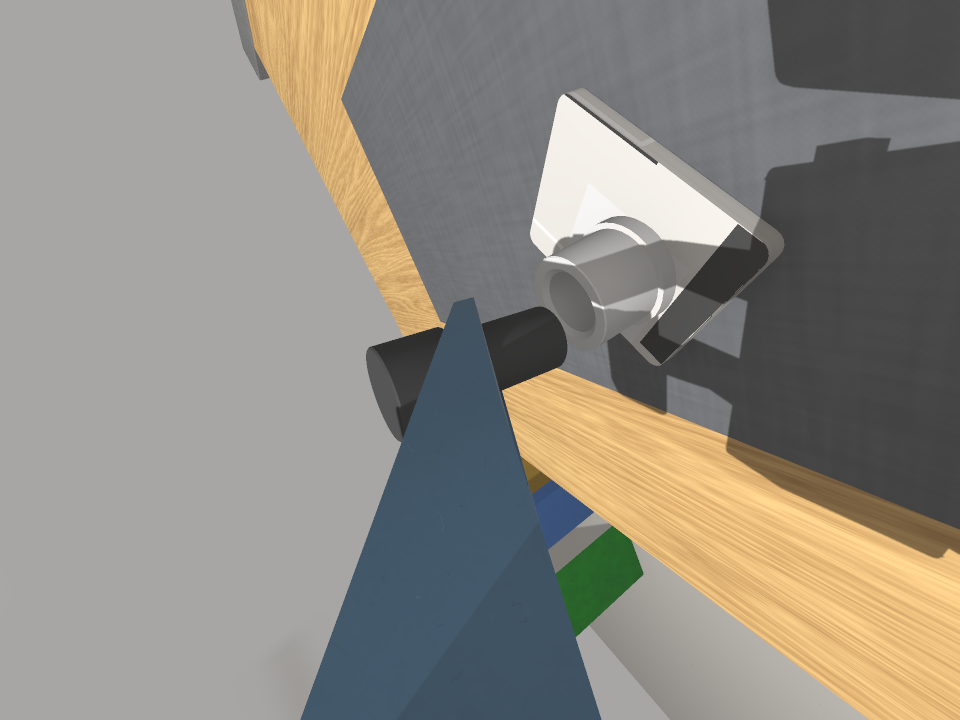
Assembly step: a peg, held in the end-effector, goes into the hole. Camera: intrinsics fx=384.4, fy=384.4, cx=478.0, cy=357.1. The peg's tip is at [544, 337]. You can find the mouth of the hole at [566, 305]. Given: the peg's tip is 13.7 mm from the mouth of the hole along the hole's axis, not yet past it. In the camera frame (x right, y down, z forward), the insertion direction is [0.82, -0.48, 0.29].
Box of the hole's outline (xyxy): [545, 274, 590, 334]
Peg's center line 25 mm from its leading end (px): [479, 361]
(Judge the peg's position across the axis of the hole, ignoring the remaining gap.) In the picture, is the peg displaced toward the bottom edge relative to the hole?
Yes
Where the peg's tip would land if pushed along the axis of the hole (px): [576, 318]
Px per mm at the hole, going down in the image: 3.0
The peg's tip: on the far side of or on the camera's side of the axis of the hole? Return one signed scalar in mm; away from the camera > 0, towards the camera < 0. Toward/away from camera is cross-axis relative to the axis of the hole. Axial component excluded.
-1
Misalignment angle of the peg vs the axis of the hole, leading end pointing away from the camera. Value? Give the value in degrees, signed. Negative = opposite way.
9.4
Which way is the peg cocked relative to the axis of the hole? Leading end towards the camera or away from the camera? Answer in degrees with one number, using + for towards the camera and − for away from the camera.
-9.4
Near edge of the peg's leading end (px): [563, 328]
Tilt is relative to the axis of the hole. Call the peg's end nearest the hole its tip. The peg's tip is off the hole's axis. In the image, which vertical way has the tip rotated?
Down
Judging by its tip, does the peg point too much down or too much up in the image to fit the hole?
down
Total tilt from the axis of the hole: 13.4 degrees
